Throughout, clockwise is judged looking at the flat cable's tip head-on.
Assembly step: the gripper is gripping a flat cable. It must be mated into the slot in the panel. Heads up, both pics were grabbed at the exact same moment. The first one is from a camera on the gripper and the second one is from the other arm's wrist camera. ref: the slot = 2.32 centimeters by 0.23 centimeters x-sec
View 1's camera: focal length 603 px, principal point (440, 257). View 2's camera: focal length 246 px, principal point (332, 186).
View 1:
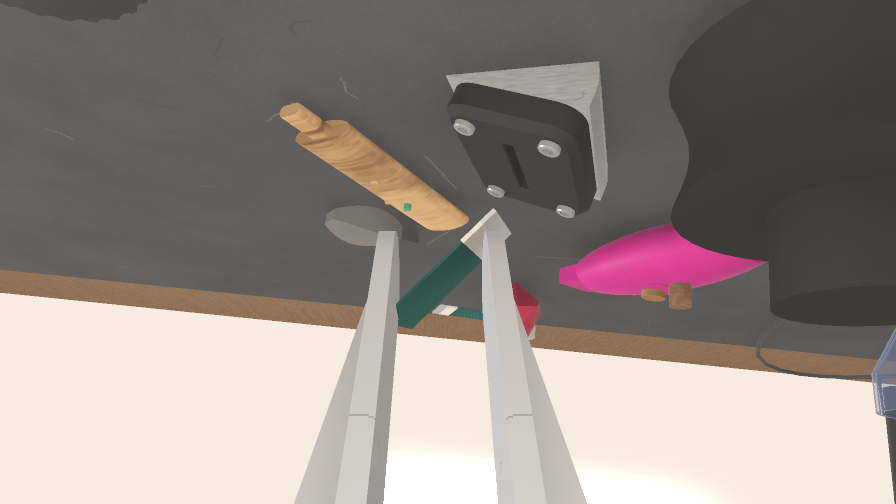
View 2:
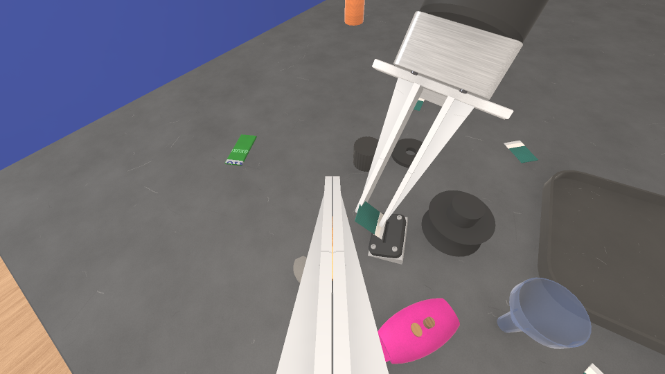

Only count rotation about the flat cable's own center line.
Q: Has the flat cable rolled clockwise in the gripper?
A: yes

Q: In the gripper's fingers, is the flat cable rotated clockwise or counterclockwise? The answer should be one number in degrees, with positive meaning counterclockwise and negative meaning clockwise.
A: -22.2
